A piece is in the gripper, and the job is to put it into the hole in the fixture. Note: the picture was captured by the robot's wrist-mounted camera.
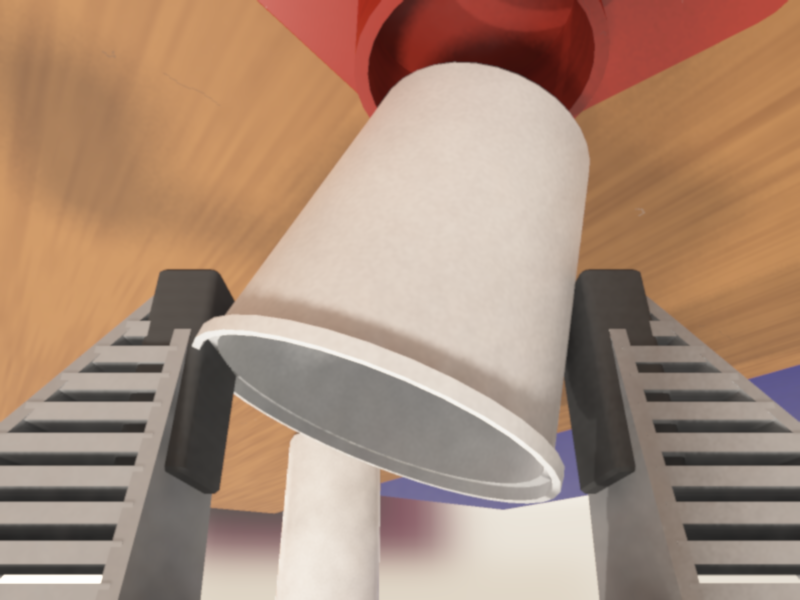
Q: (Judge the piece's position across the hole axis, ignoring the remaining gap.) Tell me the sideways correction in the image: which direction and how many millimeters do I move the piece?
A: Right, 1 mm
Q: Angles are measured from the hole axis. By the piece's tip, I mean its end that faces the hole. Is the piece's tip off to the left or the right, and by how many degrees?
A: The right, 20°
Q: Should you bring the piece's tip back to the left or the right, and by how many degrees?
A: The left, 20°
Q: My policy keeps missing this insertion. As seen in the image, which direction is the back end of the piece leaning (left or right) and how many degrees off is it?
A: Left, 20 degrees
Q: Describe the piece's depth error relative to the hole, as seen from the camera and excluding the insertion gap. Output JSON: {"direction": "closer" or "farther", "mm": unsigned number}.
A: {"direction": "farther", "mm": 5}
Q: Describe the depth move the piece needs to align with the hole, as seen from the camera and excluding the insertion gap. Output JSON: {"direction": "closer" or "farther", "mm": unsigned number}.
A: {"direction": "closer", "mm": 5}
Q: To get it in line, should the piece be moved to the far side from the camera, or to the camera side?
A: To the camera side, 5 mm.
